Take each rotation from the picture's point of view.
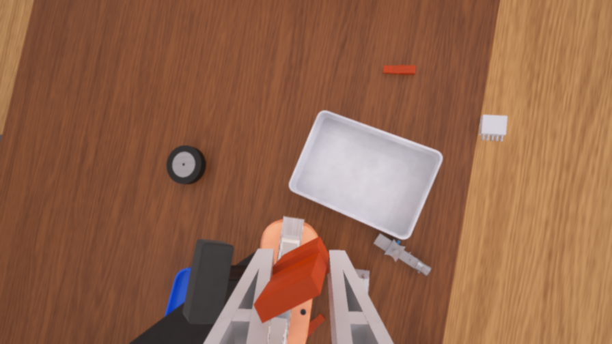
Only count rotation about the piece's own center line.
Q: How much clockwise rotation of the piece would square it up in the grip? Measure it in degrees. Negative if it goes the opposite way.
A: 28
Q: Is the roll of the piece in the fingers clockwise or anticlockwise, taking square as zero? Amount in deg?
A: Anticlockwise, 28 deg
